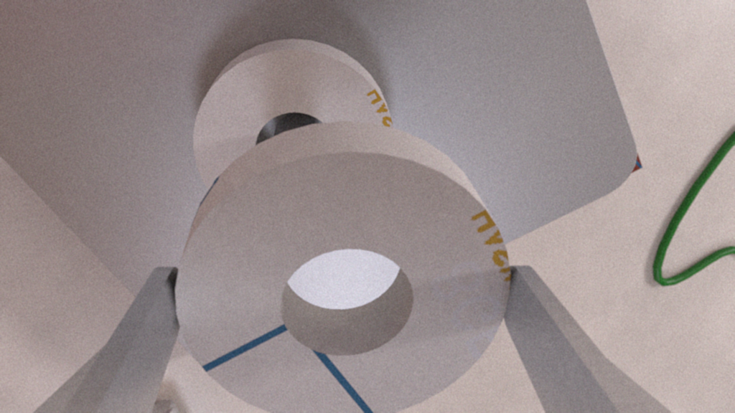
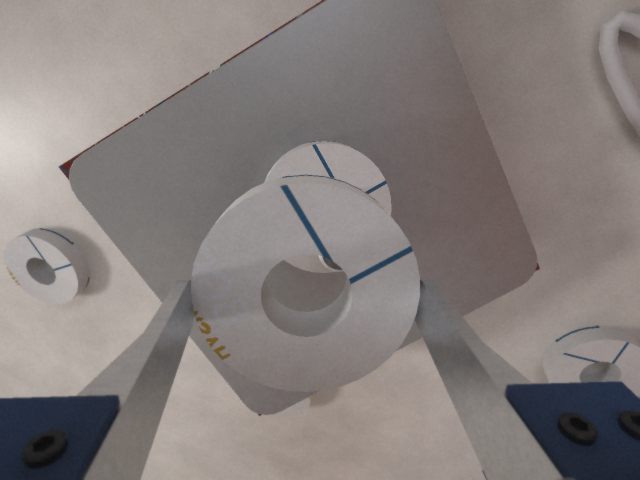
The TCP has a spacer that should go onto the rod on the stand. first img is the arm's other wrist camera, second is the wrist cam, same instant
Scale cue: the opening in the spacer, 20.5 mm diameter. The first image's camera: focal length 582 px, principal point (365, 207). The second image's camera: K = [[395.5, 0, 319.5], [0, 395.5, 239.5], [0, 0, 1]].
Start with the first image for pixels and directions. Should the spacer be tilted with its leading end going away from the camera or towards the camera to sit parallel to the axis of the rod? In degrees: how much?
Away, 0.4°
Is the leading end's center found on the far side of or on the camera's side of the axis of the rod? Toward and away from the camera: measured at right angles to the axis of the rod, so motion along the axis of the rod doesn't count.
Camera's side
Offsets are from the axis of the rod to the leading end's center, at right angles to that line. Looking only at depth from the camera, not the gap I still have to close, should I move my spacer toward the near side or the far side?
Toward the far side.
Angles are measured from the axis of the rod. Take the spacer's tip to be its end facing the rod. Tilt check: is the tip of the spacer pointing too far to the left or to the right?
left
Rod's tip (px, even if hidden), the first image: (287, 243)
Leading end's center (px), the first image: (342, 261)
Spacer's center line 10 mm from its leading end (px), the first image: (346, 297)
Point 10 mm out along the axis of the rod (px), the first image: (284, 273)
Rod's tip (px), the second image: (340, 252)
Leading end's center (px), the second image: (306, 275)
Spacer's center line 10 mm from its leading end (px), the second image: (306, 293)
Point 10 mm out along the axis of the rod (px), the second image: (345, 266)
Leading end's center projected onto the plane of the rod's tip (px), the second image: (304, 260)
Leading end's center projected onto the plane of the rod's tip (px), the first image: (340, 232)
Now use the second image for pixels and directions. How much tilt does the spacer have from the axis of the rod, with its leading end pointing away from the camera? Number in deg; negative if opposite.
+0.9
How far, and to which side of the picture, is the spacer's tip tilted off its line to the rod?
1.9° to the right
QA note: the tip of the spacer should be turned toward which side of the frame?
Left
